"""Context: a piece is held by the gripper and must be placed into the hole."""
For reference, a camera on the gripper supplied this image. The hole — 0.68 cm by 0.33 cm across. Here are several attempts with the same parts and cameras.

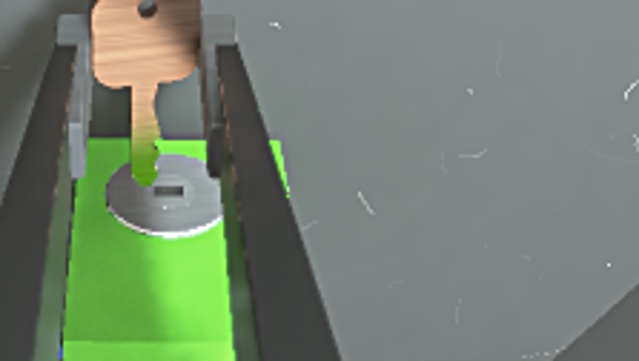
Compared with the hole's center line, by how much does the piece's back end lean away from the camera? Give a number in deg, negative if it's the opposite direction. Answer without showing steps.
0
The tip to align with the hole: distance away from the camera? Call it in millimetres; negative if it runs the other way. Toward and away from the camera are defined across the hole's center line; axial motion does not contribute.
9.7
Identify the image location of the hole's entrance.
x=168, y=191
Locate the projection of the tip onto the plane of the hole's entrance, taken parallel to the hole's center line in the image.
x=144, y=219

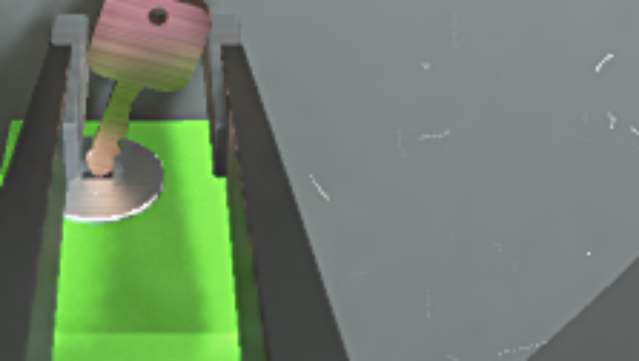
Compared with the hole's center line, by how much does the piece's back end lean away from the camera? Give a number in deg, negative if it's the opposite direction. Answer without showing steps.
-6
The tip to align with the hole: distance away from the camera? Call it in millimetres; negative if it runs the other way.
-0.3
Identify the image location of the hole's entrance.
x=97, y=174
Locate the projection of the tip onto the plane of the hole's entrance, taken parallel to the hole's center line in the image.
x=97, y=173

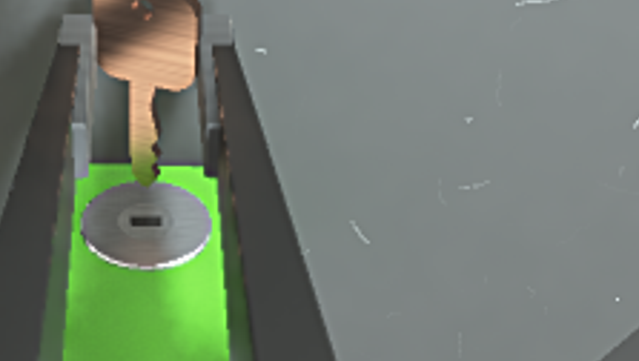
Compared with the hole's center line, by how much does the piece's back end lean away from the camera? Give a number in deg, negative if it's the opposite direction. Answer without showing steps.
0
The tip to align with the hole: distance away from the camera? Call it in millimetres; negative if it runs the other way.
0.1
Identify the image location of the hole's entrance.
x=146, y=221
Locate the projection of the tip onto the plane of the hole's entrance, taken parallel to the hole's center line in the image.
x=146, y=221
